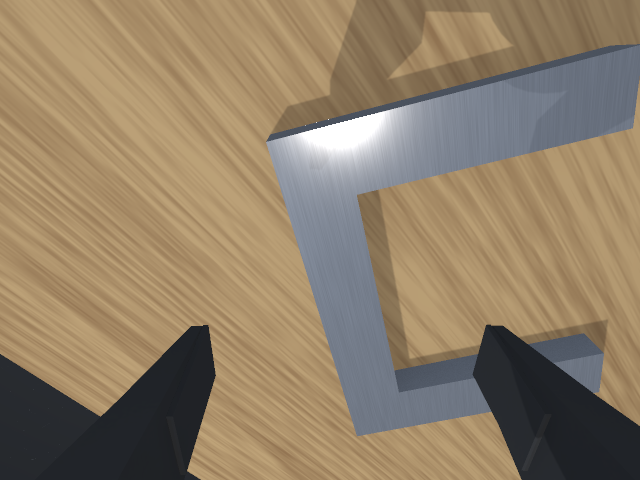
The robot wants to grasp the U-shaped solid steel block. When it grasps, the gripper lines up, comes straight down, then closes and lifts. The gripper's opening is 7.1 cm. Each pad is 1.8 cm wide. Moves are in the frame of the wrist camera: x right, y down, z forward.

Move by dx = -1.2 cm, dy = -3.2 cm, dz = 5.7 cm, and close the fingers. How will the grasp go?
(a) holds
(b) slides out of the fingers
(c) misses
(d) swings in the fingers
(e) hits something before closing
d

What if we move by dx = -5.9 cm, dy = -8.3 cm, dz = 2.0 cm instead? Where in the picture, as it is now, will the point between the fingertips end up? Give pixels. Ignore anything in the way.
(156, 71)

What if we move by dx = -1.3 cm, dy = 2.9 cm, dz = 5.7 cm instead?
(305, 377)
